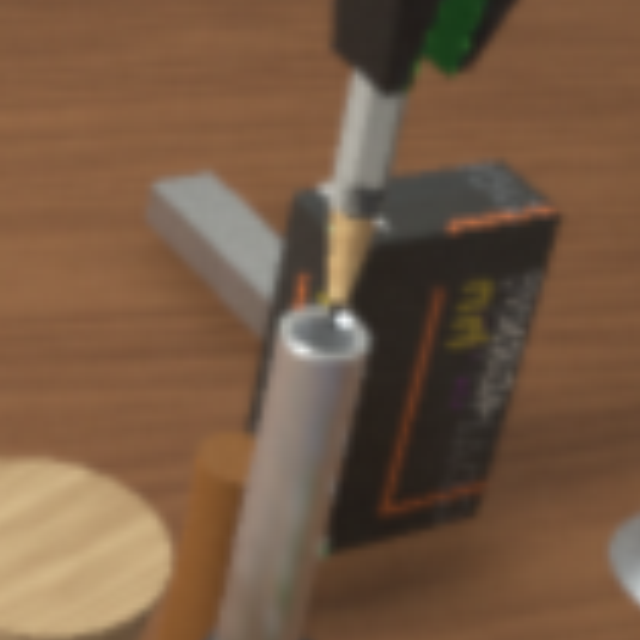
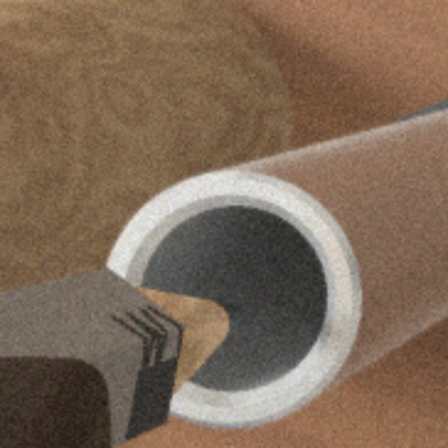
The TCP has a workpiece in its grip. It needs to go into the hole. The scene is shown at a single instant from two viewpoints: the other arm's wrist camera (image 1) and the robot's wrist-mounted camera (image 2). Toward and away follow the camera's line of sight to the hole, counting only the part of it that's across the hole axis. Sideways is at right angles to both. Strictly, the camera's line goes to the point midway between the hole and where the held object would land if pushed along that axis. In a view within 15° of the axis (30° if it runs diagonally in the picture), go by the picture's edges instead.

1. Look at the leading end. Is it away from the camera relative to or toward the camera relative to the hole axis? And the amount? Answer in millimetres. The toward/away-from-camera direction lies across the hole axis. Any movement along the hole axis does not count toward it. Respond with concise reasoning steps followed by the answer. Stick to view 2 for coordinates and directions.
View 2: leading end at (233, 314), hole at (229, 300)
View 1: leading end at (331, 327), hole at (325, 332)
Let g be the gap along the axis, d the offset away from view 2's camera, and s the offset downward in view 2
s ≈ 0.8 mm
In view 2 it looks 0.1 mm out along the axis: 0.37 g + 0.93 d - 0.01 s = 0.1
In view 1 it looks 1.0 mm out along the axis: 0.84 g - 0.53 d - 0.12 s = 1.0
Solving: g = 1.1 mm, d = -0.3 mm
Final answer: Toward, 0.3 mm
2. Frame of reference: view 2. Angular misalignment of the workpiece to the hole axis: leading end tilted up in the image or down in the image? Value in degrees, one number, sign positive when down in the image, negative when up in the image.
2
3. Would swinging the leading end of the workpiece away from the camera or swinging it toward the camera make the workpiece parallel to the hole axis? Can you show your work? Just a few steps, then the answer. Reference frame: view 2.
Leading end at (233, 314)
10 mm back along its center line: (173, 335)
If it were straight, that would be at (161, 348)
The difference has a component of 16.1 px toward the camera
At about 19.94 px/mm, that's 16.1 / 19.94 = 0.8 mm
Its back end leans asin(0.8 / 10) = 5° that way, so its leading end points away from the camera
Final answer: Toward
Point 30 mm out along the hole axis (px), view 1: (360, 169)
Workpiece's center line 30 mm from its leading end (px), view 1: (366, 156)
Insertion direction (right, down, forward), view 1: [-0.14, 0.84, 0.53]
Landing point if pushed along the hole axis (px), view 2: (240, 311)
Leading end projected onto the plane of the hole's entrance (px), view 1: (330, 332)
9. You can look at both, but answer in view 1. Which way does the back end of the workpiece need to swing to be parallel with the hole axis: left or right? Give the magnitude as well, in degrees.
Right, 1°
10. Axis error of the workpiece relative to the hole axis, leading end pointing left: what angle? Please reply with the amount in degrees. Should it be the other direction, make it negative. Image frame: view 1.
-1
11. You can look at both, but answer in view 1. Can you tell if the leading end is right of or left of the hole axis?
Right
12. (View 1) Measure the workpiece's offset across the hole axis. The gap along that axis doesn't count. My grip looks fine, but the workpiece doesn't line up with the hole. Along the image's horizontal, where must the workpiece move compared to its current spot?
To the left of it.
